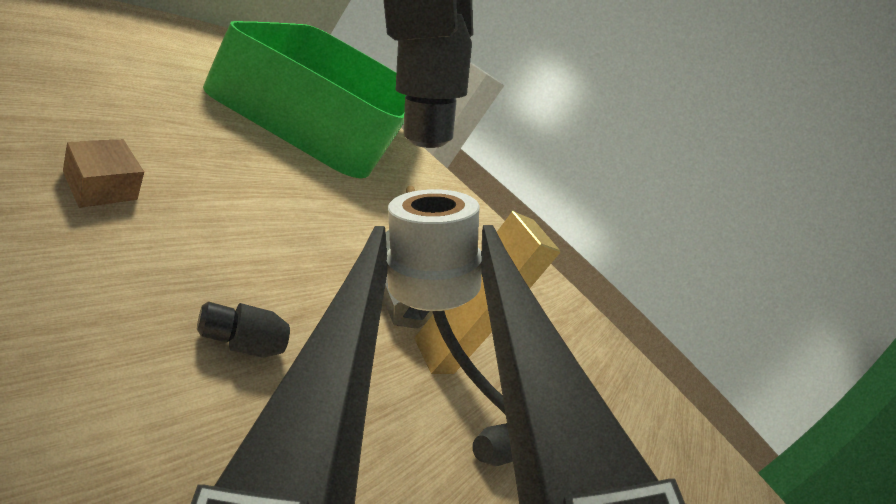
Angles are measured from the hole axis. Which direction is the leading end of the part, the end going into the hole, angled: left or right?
left

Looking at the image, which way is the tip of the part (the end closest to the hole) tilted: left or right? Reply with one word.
left

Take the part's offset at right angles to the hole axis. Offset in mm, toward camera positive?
7.4 mm

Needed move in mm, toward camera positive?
-7.4 mm

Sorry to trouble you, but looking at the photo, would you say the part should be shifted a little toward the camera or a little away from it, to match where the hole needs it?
away

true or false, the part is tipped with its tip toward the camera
false

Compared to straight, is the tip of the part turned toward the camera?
No

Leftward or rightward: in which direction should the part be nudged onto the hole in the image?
Rightward

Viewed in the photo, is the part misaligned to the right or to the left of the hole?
Left
